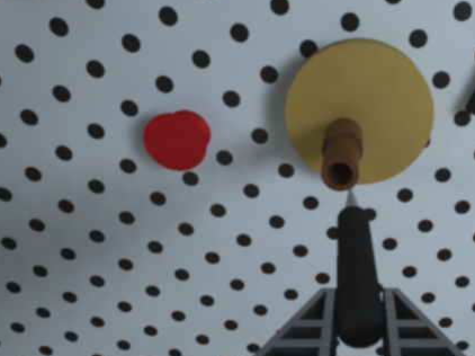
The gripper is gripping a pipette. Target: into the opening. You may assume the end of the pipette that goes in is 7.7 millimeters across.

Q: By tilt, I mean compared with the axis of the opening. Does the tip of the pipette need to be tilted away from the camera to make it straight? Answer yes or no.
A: no
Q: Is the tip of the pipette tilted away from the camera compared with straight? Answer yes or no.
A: yes
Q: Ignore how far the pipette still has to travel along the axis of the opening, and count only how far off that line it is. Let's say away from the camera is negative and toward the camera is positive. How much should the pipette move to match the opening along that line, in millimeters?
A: +3 mm
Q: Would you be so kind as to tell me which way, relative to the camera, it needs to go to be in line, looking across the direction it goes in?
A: Toward the camera
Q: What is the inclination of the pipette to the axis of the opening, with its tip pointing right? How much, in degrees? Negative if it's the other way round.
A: -3
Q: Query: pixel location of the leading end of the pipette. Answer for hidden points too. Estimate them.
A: [350, 188]
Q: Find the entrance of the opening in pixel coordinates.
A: [339, 174]
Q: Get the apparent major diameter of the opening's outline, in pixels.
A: 26 px
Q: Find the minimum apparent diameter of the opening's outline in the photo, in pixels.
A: 23 px
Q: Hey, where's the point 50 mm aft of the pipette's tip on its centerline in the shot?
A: [355, 253]
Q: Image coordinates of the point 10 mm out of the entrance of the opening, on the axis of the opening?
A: [338, 184]
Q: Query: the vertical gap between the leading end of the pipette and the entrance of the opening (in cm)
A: 0.7 cm
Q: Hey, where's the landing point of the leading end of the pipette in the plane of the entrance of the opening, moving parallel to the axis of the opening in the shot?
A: [350, 181]
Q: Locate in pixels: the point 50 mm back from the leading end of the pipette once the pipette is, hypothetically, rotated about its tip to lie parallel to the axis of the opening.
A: [347, 263]
